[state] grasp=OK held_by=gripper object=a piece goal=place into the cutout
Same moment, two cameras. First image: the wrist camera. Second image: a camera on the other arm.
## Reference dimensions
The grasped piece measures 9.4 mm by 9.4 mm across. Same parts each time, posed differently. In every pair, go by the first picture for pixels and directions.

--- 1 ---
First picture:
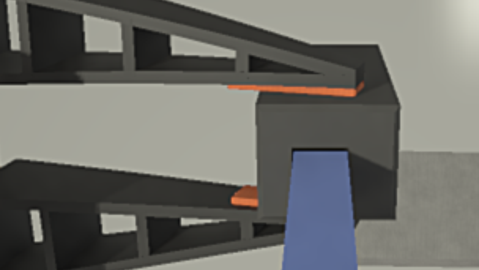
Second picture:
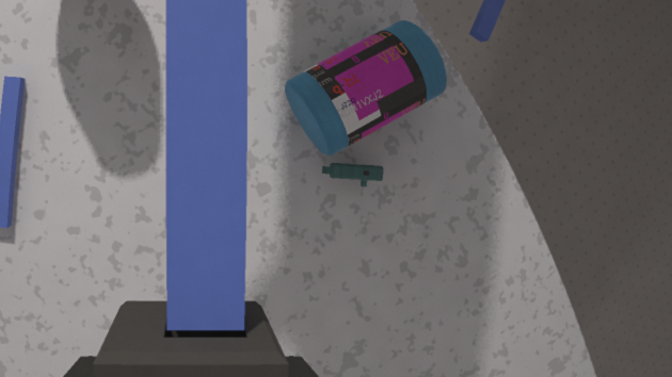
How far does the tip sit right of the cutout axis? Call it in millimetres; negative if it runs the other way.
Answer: 0.0
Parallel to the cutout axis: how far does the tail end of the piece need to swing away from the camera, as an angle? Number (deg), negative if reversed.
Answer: 0
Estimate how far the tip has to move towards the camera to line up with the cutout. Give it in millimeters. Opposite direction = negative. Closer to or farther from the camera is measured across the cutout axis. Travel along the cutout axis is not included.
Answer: 0.0
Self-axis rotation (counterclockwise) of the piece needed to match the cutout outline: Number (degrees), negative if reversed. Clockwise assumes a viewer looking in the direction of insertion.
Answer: 0
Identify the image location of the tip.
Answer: [320, 176]
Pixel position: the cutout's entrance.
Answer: [320, 174]
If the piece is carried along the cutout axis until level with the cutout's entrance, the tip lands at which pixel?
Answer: [320, 174]

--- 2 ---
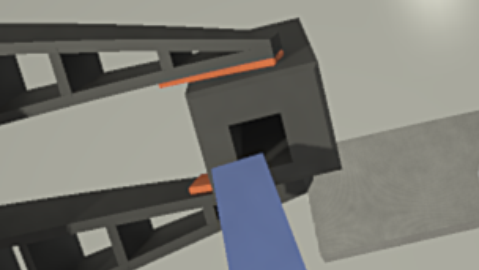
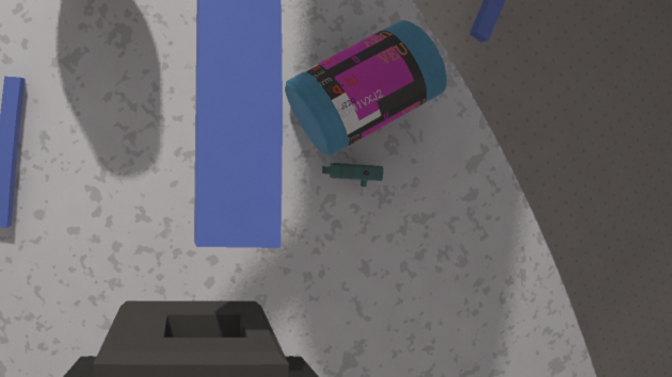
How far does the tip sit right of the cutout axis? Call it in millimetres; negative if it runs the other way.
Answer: -3.2
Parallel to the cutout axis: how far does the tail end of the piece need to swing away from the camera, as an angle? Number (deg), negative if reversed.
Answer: 1
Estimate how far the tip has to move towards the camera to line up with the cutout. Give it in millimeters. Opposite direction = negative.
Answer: 4.2
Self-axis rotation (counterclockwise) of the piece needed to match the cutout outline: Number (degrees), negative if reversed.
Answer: -1
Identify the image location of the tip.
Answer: [244, 185]
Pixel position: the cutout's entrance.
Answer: [260, 144]
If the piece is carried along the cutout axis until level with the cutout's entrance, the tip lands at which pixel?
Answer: [244, 165]

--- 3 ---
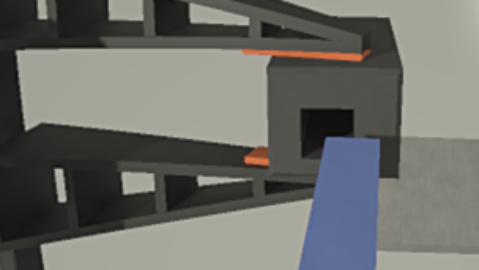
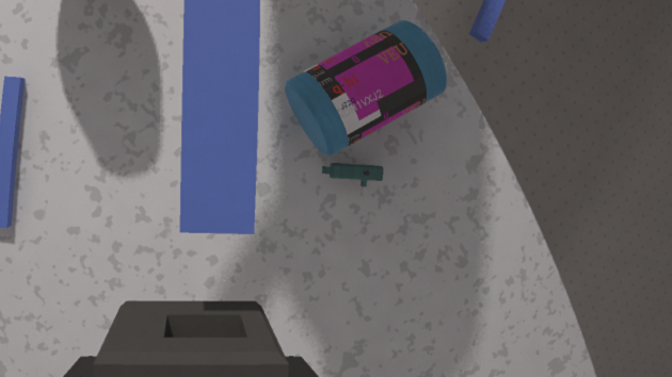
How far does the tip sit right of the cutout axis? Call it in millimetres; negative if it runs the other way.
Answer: 4.8
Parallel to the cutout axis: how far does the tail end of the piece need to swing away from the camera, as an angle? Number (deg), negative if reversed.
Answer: -1
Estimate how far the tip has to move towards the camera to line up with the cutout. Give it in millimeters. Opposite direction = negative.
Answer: 1.3
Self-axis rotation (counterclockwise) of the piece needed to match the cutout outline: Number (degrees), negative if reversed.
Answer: 0
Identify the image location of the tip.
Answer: [352, 163]
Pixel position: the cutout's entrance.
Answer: [327, 134]
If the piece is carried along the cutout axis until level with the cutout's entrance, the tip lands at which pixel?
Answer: [352, 142]
